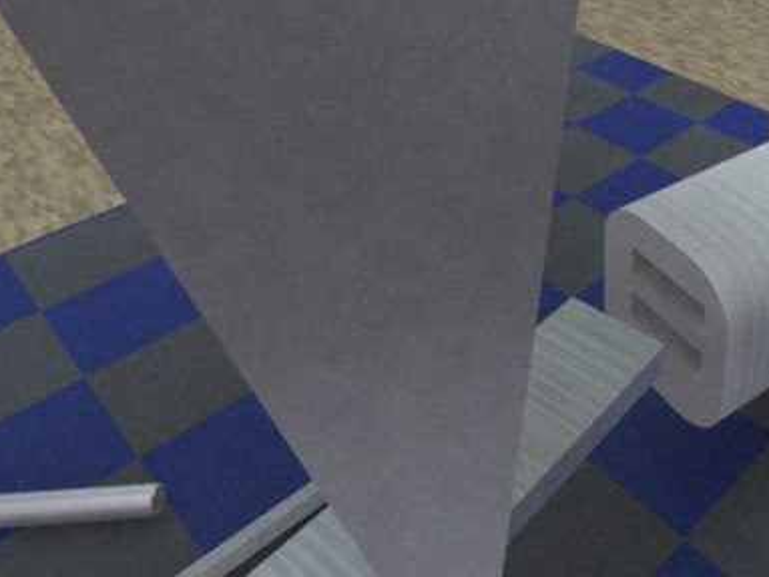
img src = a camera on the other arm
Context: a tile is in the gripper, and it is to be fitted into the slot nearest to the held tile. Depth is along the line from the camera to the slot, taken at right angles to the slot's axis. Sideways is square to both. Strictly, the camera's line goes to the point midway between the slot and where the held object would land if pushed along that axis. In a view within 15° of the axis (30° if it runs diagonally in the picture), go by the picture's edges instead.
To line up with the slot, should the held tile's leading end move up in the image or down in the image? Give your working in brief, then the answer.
Tip at (617, 332), slot at (666, 289)
Gap along the axis ≈ 12.5 mm
Pushed straight in, it lands at (668, 304)
Its miss has a component of 14.0 px down in the image
Scale that way ≈ 5.3 px/mm
Offset = 14.0 / 5.3 = 2.6 mm
=> up

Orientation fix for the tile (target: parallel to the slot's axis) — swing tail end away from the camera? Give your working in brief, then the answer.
If it were straight, the tile would be seen about 65° from end-on
It's seen about 53° from end-on
Its tail end leans 65 - 53 = 12° toward the camera, so its tip points away from the camera
=> yes

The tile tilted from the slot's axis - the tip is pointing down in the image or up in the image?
up

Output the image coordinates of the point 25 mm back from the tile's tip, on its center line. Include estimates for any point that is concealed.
(528, 419)

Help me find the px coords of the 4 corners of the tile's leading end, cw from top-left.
(572, 296), (666, 344), (664, 370), (572, 321)

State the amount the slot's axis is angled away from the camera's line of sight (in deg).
60°

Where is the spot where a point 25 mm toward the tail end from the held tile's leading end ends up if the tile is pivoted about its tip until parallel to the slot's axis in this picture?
(499, 397)
